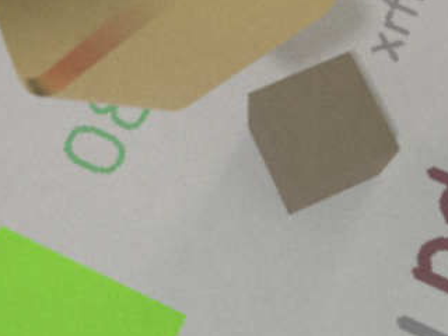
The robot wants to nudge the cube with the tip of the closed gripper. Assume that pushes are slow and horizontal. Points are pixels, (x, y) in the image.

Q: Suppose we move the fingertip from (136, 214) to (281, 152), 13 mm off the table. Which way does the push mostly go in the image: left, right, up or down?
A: right

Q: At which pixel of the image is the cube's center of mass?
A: (317, 137)

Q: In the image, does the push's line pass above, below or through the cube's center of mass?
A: Through it

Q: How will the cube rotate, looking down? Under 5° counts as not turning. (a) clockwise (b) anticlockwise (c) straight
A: c
